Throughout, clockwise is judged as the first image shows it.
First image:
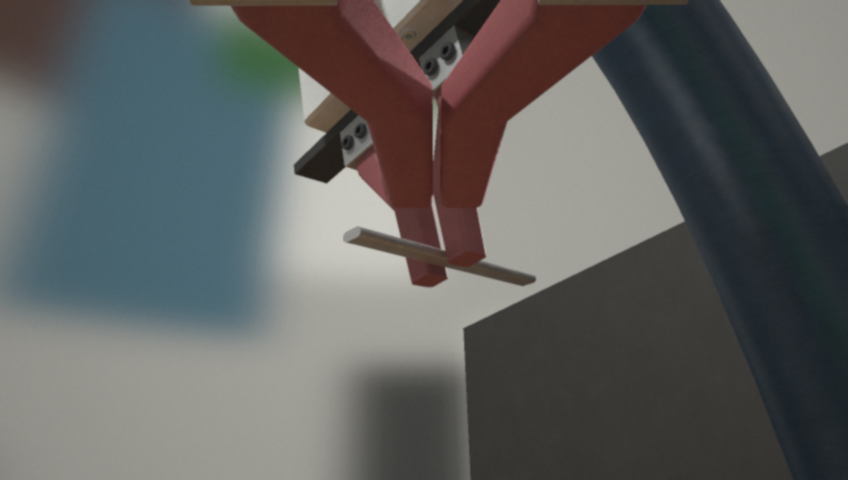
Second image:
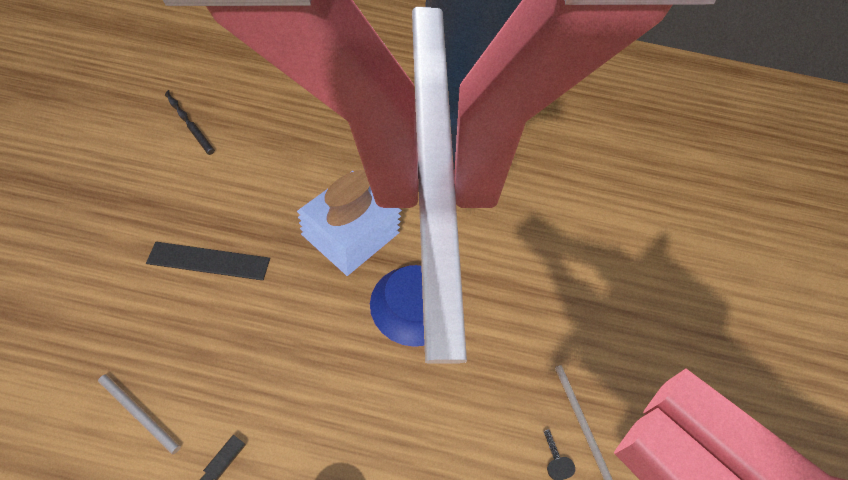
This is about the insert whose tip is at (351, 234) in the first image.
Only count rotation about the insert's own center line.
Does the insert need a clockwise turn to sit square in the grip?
No

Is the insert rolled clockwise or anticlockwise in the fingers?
Clockwise
